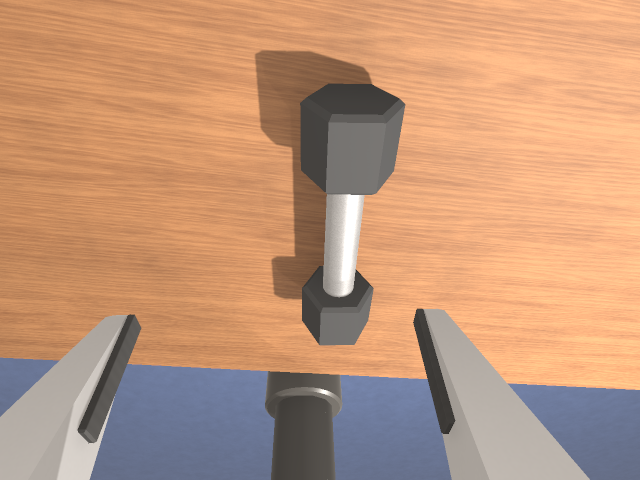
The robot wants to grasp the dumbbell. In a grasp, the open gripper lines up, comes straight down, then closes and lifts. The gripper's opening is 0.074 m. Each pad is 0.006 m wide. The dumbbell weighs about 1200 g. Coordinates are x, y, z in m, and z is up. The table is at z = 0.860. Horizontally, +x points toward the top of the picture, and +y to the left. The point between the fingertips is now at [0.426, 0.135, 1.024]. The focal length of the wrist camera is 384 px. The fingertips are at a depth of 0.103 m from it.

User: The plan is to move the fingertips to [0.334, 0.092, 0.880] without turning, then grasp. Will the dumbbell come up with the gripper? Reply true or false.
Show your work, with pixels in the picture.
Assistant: Open fingertips: [306, 234] and [410, 232]
Their height above the table: 0.020 m
Way in: clear.
The fingers overlap it by 0.017 m from their tips.
Width at the pads: 0.023 m
Once gripped, the pads press on it head-on.
Weight: about 1200 g
Center of mass: [342, 236], 0.001 m horizontally from the middle of where it's gripped
The pads can hold that.
Answer: true

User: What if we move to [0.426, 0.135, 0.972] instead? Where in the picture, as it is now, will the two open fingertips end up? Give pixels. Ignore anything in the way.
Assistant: [185, 206] and [385, 202]

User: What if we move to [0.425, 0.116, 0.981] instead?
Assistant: [232, 223] and [440, 219]
